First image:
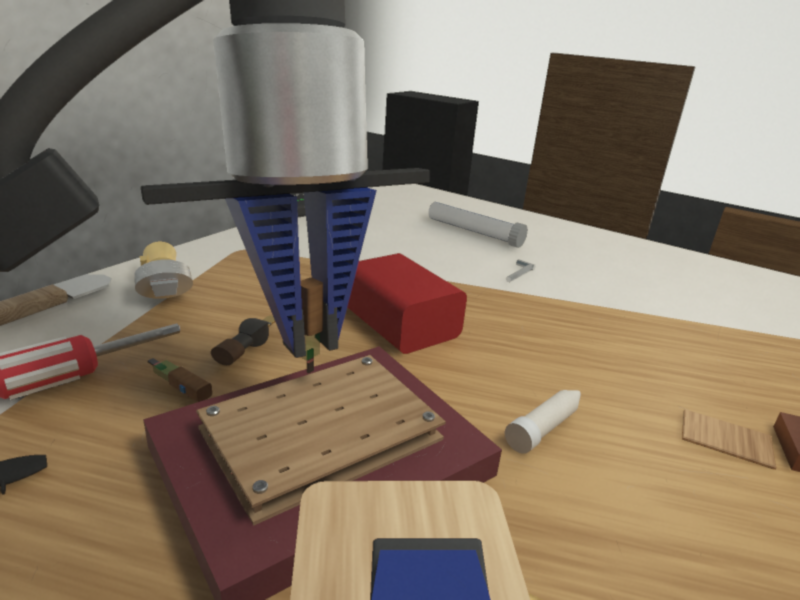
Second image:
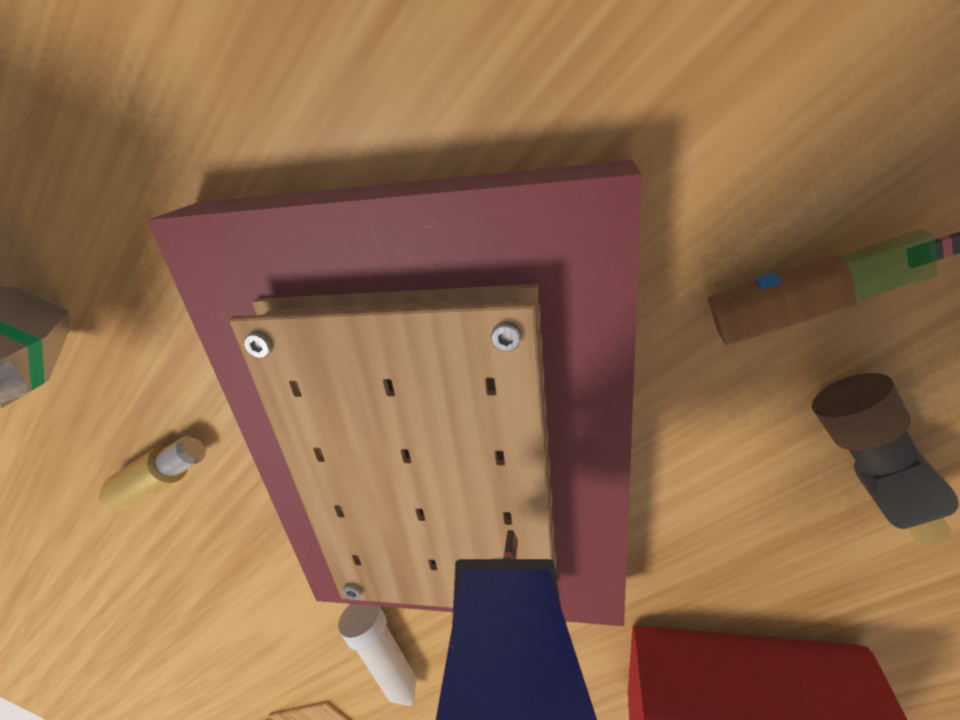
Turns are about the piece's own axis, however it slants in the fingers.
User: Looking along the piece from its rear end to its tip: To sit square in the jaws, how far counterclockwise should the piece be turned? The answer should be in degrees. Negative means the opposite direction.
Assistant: -21
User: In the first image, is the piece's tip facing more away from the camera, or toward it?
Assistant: away
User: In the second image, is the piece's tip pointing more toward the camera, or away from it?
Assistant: away
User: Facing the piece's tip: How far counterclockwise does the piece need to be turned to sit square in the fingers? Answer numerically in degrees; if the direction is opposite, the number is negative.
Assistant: 21
